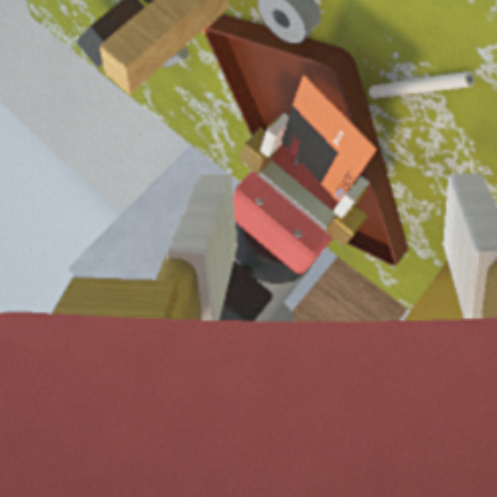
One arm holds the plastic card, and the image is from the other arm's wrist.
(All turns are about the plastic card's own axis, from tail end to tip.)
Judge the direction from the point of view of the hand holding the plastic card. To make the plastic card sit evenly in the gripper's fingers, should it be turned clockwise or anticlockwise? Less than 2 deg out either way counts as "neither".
clockwise
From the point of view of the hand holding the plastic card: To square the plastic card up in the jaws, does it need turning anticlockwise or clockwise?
clockwise
